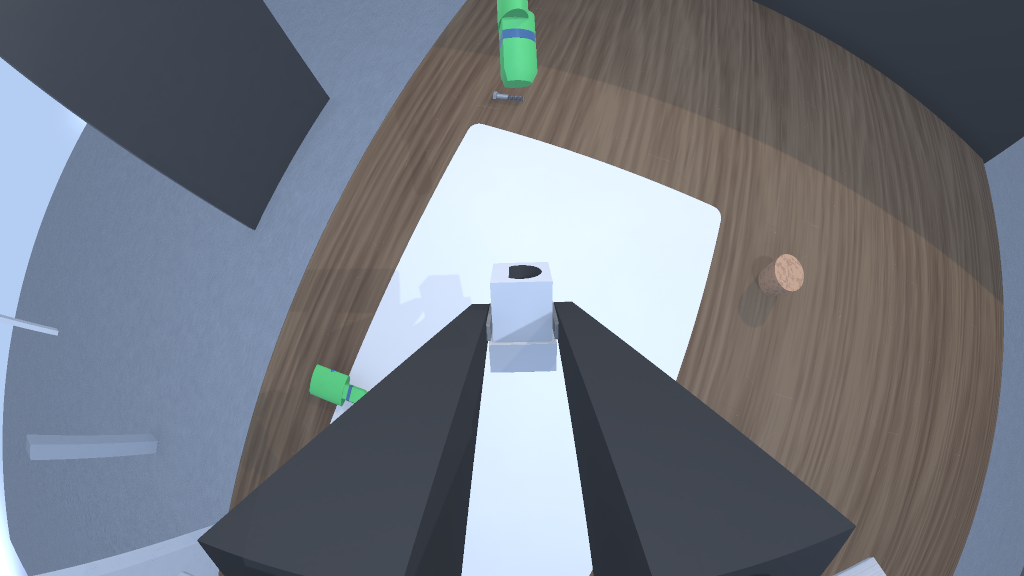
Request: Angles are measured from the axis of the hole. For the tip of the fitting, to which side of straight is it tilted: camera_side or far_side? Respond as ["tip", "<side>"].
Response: ["tip", "camera_side"]
